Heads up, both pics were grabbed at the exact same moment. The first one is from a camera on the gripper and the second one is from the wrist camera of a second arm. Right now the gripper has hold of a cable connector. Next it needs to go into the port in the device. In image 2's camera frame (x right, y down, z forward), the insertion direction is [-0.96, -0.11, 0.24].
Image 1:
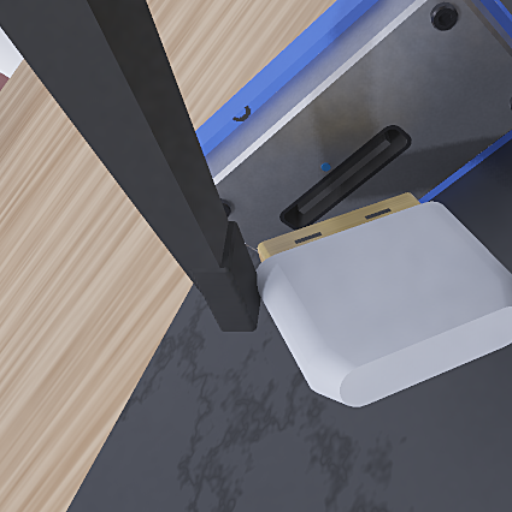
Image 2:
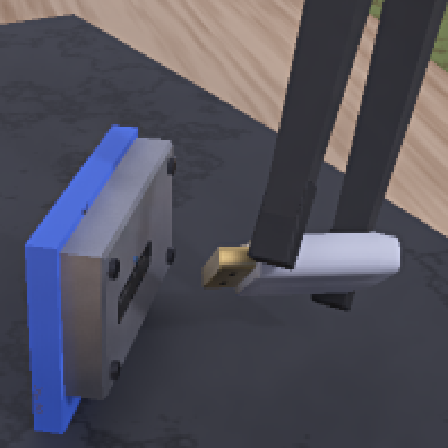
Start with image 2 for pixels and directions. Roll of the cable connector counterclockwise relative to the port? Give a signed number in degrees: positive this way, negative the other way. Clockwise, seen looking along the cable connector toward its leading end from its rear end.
-36
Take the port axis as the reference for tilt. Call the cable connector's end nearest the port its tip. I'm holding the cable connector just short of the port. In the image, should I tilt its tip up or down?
Up
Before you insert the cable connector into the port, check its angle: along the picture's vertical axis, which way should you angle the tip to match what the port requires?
Up
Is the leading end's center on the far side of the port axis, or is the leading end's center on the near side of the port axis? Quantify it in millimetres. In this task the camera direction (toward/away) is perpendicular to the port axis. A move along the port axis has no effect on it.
near side, 2.6 mm
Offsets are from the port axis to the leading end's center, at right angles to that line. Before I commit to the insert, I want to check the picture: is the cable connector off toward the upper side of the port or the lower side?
It's off toward the upper side in the picture.
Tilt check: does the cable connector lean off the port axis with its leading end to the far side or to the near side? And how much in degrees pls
near side, 16°
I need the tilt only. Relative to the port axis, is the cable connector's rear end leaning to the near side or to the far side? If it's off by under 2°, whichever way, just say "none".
far side
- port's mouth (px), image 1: [344, 180]
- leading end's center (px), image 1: [338, 227]
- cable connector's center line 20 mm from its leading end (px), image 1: [377, 278]
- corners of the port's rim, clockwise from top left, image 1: [280, 217], [392, 126], [410, 141], [300, 229]
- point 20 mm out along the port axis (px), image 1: [357, 242]
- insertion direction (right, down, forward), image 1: [-0.22, -0.76, 0.61]
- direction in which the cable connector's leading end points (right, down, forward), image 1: [-0.46, -0.56, 0.69]
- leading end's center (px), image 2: [210, 268]
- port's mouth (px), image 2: [135, 279]
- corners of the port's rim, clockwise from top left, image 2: [150, 241], [150, 261], [118, 322], [118, 300]
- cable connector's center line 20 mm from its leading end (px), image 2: [289, 266]
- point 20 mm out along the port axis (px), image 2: [212, 288]
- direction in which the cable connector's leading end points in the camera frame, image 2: [-1.00, 0.03, -0.04]
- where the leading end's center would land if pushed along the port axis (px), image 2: [135, 260]
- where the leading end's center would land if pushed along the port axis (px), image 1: [326, 166]
